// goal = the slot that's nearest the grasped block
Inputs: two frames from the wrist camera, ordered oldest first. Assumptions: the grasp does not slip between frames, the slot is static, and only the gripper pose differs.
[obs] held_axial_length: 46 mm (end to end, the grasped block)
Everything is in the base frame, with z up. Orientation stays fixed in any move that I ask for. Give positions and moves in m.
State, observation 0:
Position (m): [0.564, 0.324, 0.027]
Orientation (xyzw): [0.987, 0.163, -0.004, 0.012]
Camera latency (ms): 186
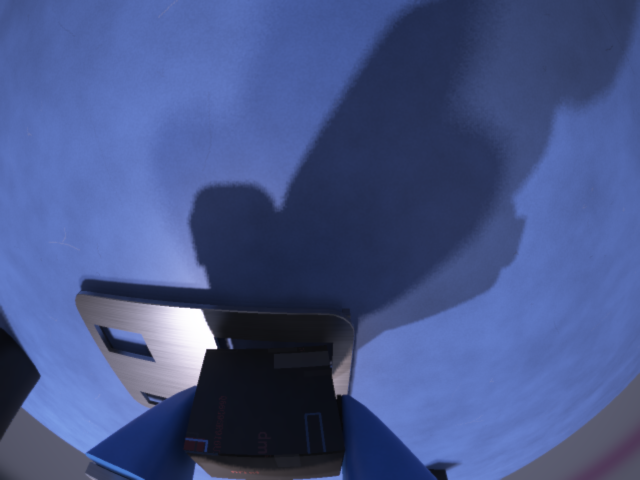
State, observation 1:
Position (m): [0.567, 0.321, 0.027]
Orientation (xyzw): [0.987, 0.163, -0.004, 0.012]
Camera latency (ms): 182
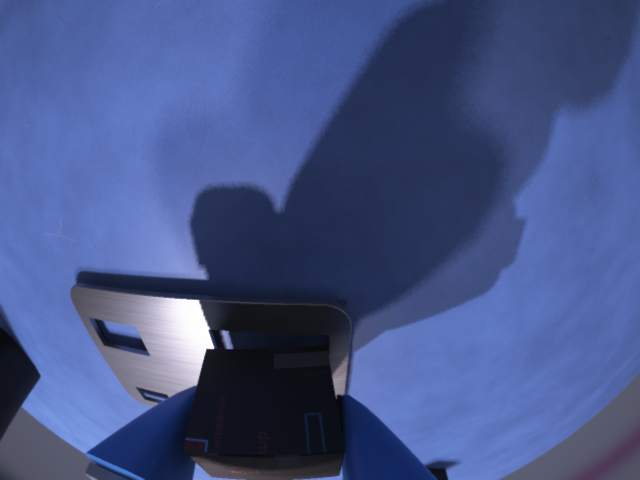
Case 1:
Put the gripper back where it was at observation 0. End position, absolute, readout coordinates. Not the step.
[0.564, 0.324, 0.027]
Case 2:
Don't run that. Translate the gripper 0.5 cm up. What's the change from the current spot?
[0.000, 0.000, 0.005]
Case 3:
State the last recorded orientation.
[0.987, 0.163, -0.004, 0.012]
